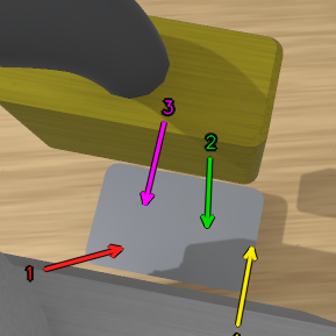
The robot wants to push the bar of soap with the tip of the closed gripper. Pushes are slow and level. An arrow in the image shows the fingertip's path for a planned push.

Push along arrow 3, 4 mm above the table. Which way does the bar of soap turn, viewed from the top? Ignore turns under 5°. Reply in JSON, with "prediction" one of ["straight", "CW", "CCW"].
{"prediction": "CCW"}
